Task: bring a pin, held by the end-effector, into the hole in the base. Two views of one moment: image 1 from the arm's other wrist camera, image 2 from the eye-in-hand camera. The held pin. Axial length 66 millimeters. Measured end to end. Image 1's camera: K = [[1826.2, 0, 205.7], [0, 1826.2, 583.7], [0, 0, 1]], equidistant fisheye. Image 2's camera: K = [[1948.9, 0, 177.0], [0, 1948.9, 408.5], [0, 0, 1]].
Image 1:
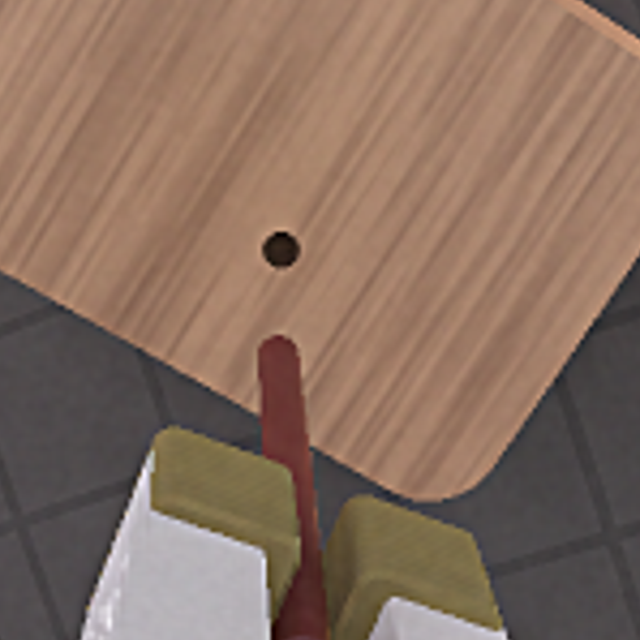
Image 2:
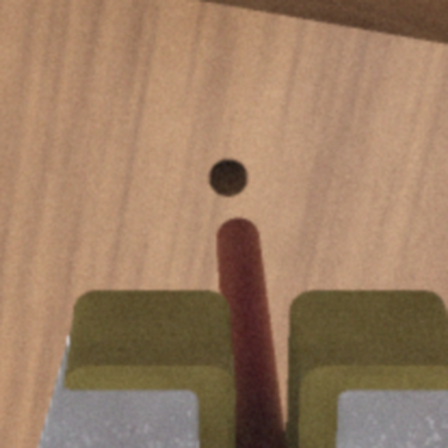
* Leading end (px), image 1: x=278, y=355
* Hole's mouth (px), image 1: x=281, y=250
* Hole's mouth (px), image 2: x=228, y=177
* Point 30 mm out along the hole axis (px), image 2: x=235, y=272

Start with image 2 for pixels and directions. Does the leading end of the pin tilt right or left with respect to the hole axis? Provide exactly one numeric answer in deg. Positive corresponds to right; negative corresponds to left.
0
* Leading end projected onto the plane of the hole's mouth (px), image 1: x=268, y=277
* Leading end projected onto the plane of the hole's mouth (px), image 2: x=230, y=145
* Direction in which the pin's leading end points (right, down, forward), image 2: [0.00, -0.39, 0.92]
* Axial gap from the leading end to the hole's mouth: 30.6 mm
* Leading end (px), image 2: x=237, y=238

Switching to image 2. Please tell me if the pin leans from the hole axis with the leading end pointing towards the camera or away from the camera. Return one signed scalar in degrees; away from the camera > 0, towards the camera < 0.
2

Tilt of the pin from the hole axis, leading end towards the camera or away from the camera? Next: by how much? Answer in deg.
2° away
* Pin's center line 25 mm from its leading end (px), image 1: x=285, y=445

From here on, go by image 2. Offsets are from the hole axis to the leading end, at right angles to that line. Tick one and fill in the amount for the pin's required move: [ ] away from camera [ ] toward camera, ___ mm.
Away from camera, 3.6 mm

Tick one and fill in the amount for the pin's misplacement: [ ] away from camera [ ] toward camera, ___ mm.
Toward camera, 3.6 mm
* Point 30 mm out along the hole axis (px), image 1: x=293, y=321
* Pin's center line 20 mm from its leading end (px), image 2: x=244, y=309

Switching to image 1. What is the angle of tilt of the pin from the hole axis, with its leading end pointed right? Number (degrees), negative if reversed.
1

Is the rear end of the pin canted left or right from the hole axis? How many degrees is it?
1° left
